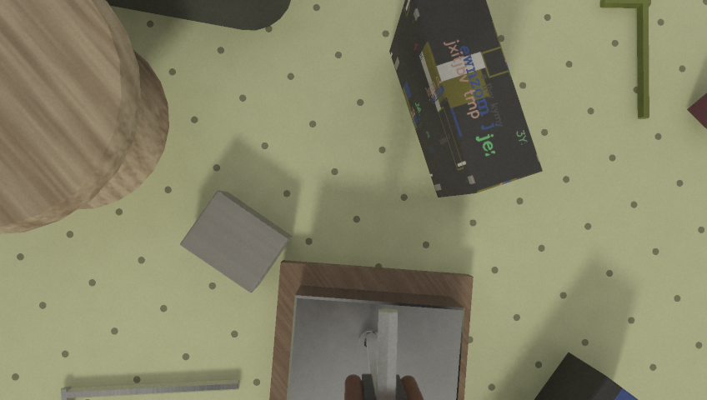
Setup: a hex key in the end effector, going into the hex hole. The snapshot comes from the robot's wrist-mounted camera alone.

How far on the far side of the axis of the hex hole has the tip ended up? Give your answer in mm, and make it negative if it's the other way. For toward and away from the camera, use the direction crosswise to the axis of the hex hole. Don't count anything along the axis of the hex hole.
-2

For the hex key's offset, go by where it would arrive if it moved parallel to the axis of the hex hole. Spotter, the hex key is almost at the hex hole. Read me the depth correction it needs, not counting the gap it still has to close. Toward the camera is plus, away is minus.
-2 mm

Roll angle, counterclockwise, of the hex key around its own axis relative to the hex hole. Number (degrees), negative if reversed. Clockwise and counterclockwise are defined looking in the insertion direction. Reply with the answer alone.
+2.9

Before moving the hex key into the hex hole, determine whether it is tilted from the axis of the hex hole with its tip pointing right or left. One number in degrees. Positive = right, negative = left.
+1.5

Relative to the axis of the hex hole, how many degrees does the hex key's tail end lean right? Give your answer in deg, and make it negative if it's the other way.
-1.5
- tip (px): (371, 337)
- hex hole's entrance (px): (370, 342)
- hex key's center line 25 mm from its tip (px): (374, 360)
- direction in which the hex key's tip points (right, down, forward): [0.00, 0.01, 1.00]
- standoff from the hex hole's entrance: 2 mm
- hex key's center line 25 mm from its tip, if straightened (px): (376, 360)
